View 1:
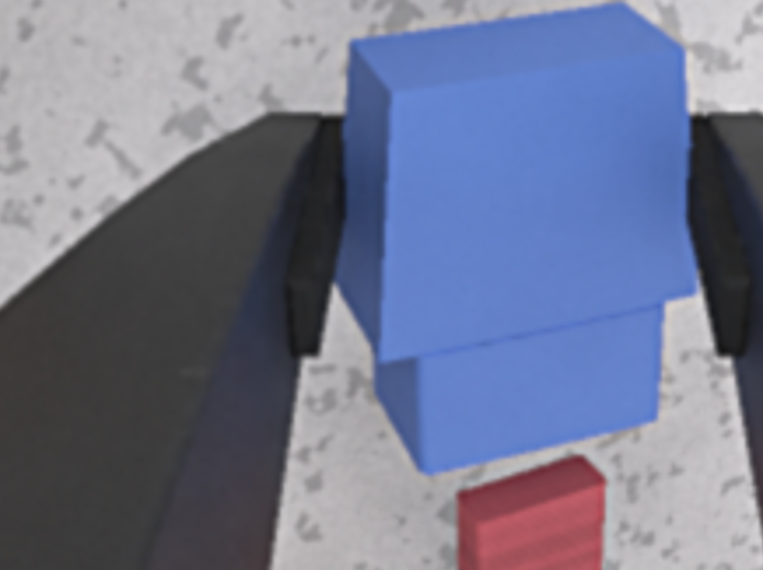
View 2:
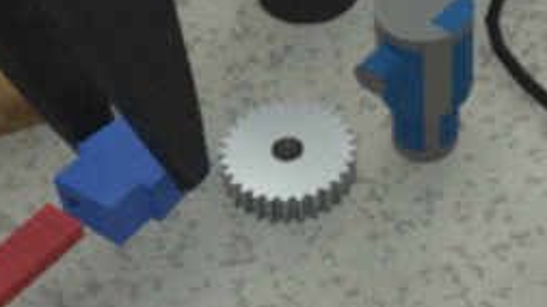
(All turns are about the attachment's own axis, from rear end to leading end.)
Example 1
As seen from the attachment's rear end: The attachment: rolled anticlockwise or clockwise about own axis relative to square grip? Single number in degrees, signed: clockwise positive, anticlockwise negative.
-21.3
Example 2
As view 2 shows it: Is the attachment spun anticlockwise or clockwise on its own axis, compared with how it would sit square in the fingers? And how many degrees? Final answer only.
clockwise, 21.3°
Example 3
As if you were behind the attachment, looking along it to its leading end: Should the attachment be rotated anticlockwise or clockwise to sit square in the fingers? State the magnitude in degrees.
clockwise, 21.3°
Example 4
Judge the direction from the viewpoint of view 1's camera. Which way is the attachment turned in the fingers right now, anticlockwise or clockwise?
anticlockwise
